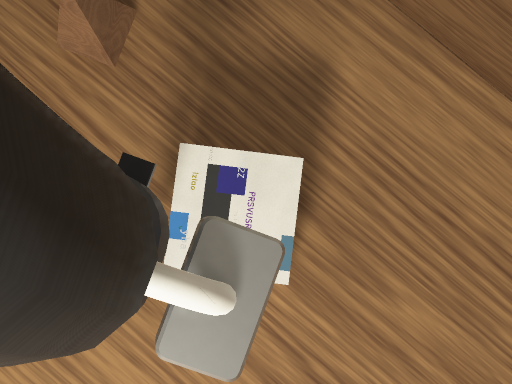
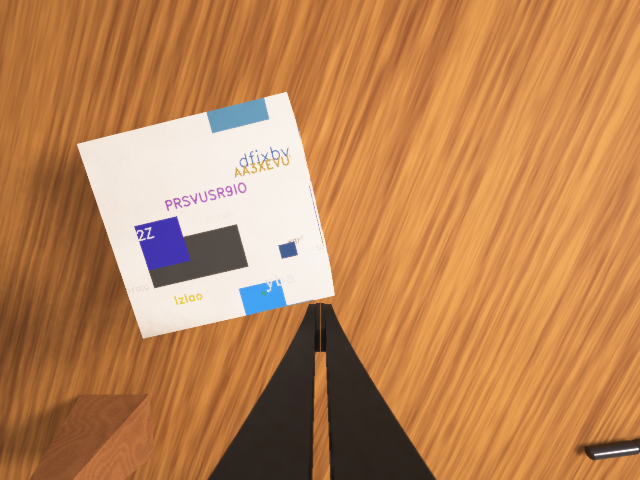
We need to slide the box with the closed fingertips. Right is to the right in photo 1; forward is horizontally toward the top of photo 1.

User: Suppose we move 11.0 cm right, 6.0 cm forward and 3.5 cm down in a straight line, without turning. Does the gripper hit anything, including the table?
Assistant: Yes.
